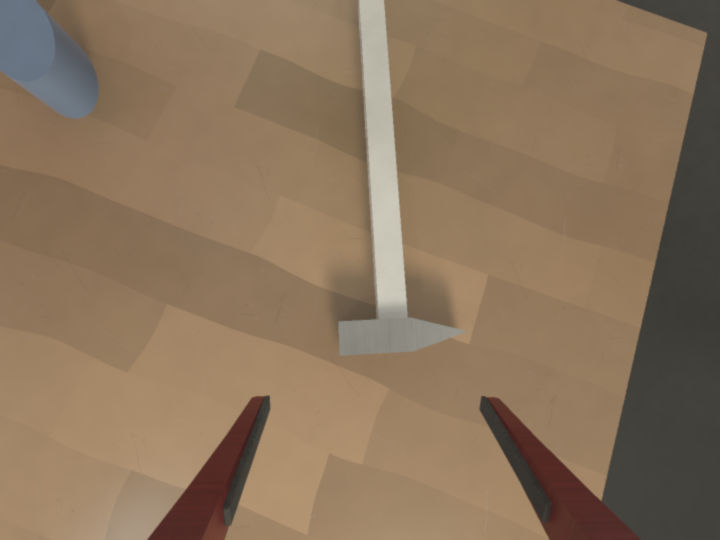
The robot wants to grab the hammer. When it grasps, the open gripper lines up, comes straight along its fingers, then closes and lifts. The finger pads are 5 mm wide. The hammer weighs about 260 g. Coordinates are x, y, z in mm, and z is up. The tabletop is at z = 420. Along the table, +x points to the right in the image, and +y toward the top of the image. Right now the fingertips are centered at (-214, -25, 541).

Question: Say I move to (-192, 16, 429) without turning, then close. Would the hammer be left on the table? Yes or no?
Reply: No

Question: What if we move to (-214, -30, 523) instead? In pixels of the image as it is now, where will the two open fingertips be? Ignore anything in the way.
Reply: (281, 403) and (461, 404)

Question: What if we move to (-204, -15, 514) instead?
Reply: (312, 360) and (476, 361)

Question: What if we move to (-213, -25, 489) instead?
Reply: (297, 376) and (438, 377)

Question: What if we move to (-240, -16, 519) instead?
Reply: (216, 364) and (389, 365)

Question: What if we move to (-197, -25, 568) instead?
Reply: (316, 427) and (590, 427)

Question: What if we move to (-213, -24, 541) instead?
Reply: (274, 400) and (483, 400)

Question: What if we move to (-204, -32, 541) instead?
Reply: (301, 424) and (511, 424)

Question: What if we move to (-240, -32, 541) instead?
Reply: (185, 425) and (400, 425)
